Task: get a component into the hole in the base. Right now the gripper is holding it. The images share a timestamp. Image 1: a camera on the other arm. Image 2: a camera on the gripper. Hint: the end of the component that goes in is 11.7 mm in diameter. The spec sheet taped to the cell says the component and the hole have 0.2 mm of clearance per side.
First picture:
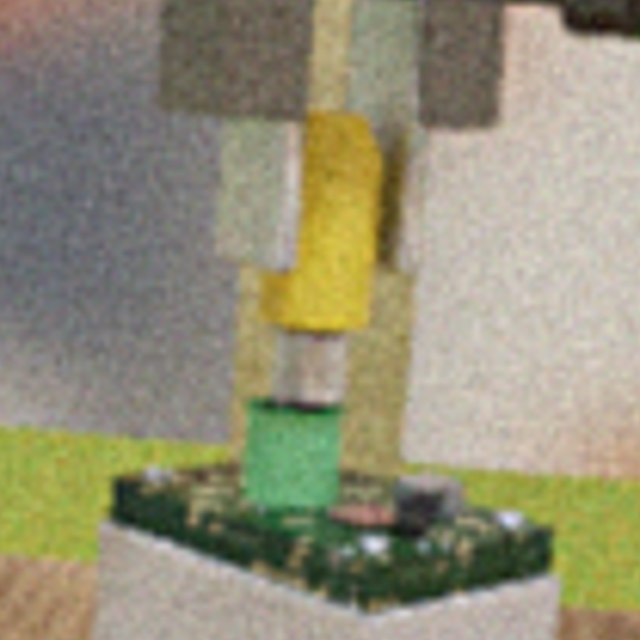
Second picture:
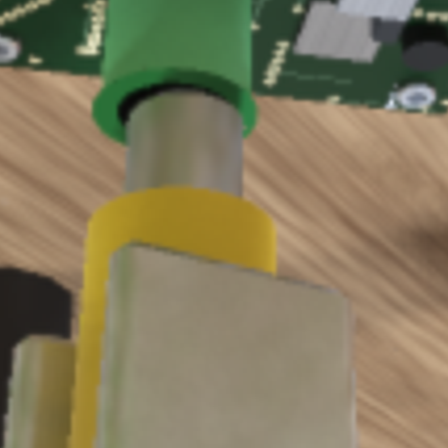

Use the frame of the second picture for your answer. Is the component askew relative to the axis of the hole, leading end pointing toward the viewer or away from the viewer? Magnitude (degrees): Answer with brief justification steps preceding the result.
If it were straight, the component would be seen about 58° from end-on
It's seen about 58° from end-on
Its tail end leans 58 - 58 = 0°
=> 0 deg
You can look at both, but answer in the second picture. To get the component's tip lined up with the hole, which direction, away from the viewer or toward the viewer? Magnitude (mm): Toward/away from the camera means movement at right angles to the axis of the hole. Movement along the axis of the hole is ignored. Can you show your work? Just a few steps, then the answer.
The second picture: leading end at (186, 110), hole at (175, 114)
The first picture: leading end at (306, 405), hole at (295, 406)
Let g be the gap along the axis, d the offset away from the second picture's camera, and s the offset to the right in the second picture
s ≈ 1.2 mm
In the second picture it looks -0.4 mm out along the axis: 0.85 g + 0.53 d = -0.4
In the first picture it looks 0.2 mm out along the axis: 0.98 g - 0.14 d - 0.11 s = 0.2
Solving: g = 0.2 mm, d = -1.1 mm
=> away, 1.1 mm
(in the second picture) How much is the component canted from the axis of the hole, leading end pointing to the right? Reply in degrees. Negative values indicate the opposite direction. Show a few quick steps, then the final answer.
Leading end at (186, 110)
10 mm back along its center line: (183, 196)
If it were straight, that would be at (183, 196)
The difference has a component of 0.4 px to the left
At about 10.21 px/mm, that's 0.4 / 10.21 = 0.0 mm
Its tail end leans asin(0.0 / 10) = 0° that way
=> 0
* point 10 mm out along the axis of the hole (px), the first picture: (300, 345)
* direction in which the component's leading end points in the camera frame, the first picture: [-0.07, 0.99, 0.09]
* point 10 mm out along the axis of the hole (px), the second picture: (171, 200)
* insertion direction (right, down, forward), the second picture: [-0.02, -0.82, 0.58]
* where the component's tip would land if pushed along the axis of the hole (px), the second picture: (186, 108)
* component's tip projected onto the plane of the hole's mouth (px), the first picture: (305, 406)
